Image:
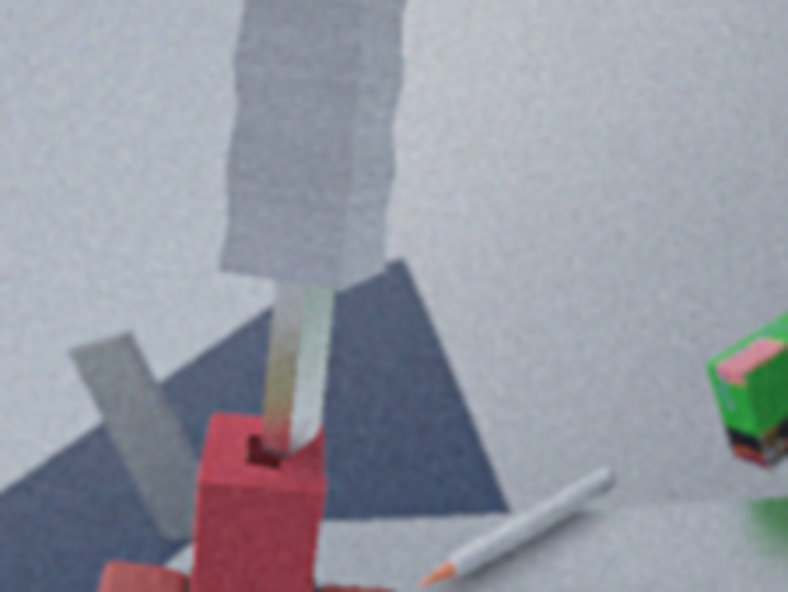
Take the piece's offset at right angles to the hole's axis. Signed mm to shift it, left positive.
2.4 mm
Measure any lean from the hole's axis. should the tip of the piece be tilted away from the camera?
yes
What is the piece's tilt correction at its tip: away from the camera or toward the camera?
The tip needs 3° away from the camera.
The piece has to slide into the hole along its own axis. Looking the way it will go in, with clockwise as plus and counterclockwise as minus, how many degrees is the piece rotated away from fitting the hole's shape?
+20°
